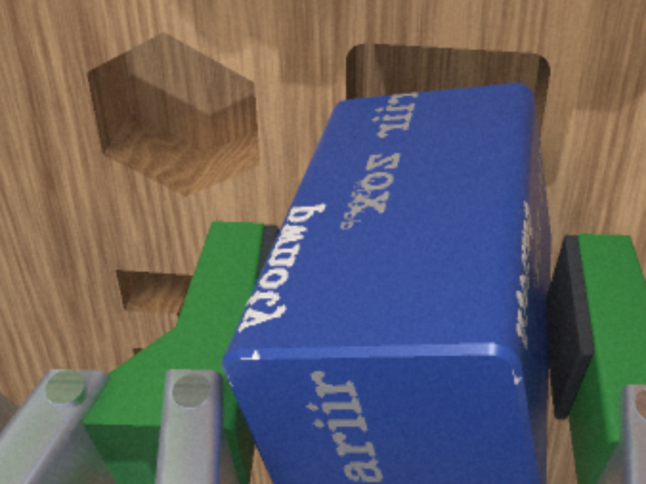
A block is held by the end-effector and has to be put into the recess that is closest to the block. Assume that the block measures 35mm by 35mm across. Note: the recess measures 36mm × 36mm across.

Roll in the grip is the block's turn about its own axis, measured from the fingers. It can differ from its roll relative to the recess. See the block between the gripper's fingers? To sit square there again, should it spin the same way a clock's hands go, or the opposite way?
It should spin the same way as a clock's hands, by 13°.
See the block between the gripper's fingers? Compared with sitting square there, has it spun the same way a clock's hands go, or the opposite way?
It has spun the opposite way to a clock's hands, by 13°.
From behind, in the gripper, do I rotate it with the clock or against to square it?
with
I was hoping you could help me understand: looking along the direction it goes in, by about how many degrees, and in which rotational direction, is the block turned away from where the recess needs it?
13° counterclockwise
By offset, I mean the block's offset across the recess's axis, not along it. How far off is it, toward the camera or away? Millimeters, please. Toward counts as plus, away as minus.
-2.7 mm
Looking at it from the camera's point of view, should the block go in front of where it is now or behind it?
front
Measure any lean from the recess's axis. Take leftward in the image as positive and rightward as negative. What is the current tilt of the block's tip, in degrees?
-5°
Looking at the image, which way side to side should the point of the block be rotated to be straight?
Left
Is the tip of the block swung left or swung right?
It's swung right.
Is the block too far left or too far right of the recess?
right
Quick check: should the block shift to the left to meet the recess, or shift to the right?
It should shift to the left.
